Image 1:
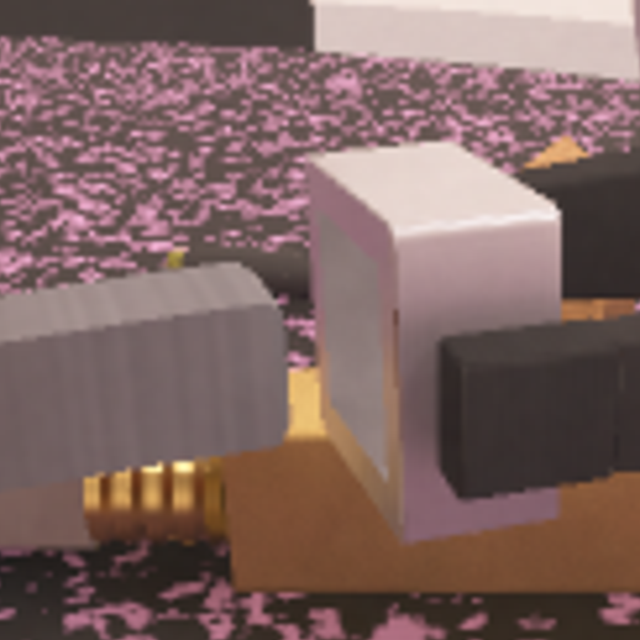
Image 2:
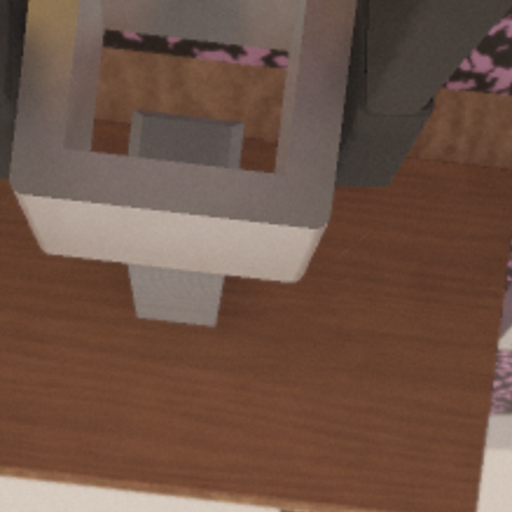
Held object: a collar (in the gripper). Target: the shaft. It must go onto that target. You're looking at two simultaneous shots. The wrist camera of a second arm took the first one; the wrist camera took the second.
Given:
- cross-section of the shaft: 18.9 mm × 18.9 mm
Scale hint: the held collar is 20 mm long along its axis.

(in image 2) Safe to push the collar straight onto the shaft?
Yes. It's lined up and straight, so slide it straight on.
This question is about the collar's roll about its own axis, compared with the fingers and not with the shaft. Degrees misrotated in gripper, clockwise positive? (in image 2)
+5°
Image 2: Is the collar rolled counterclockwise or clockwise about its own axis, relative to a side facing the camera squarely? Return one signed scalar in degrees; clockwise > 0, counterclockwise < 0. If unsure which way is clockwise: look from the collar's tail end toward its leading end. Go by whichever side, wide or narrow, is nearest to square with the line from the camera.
6
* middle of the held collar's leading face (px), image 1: (351, 339)
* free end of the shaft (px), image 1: (274, 348)
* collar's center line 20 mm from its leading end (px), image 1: (497, 320)
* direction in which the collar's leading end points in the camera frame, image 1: [-0.97, 0.17, -0.18]
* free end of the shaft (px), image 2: (182, 166)
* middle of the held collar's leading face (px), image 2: (185, 134)
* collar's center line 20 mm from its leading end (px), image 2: (187, 50)
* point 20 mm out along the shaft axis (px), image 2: (183, 96)
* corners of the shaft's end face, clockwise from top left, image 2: (143, 116), (232, 126), (221, 216), (132, 206)
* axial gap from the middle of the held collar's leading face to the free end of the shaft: 10.1 mm
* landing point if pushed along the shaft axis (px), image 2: (185, 166)
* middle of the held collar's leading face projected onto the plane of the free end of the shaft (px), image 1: (274, 350)
